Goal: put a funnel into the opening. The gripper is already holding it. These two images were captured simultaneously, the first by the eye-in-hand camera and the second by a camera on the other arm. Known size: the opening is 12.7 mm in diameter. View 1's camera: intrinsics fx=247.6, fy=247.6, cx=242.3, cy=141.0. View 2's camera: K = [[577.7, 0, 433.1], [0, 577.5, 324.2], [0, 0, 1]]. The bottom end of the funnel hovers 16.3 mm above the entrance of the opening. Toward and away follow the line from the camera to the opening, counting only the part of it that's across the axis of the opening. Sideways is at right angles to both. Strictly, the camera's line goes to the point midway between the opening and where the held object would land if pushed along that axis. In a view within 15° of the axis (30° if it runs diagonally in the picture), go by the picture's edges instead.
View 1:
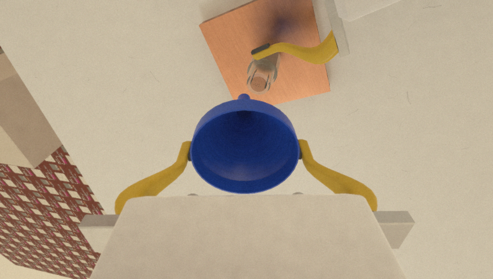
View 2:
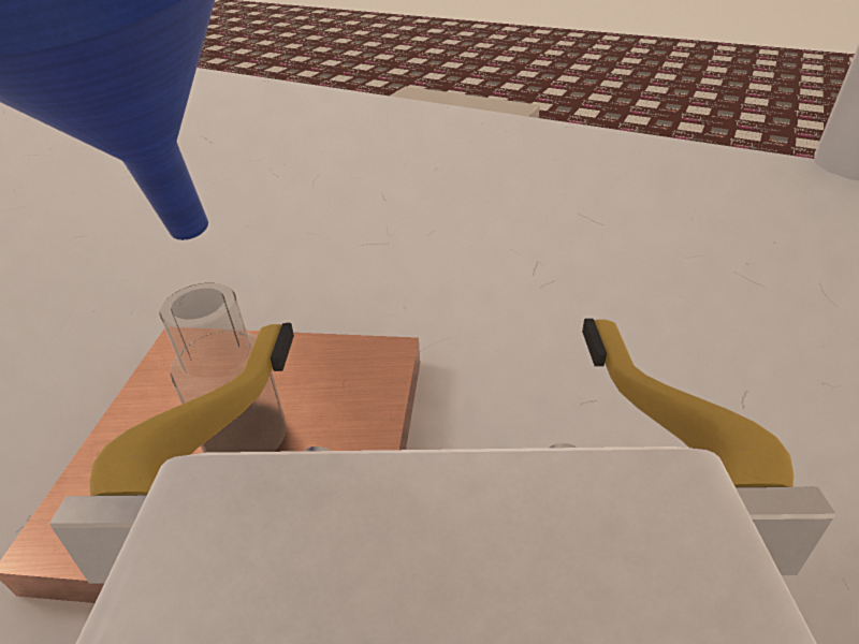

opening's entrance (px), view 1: x=258, y=84
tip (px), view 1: x=243, y=99
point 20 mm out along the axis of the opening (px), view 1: x=254, y=97
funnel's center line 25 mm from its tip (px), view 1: x=244, y=116
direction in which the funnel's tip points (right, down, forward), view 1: [0.00, -0.59, 0.81]
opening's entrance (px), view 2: x=197, y=303
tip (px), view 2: x=189, y=226
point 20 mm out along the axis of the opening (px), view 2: x=172, y=232
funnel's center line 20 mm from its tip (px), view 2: x=152, y=156
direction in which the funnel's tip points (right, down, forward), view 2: [0.06, 0.62, 0.78]
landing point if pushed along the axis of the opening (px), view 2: x=207, y=281
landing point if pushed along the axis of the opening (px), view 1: x=248, y=88
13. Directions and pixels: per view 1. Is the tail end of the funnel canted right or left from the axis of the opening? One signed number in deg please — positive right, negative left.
10
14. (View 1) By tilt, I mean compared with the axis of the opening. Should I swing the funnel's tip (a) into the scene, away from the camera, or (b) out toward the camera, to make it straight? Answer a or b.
b
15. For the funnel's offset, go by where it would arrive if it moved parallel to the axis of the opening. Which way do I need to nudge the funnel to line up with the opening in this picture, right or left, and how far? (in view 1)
Right, 6.3 mm
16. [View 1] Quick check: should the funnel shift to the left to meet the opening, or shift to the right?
It should shift to the right.
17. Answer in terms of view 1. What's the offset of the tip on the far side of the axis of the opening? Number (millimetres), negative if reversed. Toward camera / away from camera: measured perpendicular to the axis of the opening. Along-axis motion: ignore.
6.7
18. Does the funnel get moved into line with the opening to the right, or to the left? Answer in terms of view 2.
left
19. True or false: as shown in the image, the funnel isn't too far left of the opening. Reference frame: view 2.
True
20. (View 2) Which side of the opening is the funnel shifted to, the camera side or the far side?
The far side, 8.4 mm.
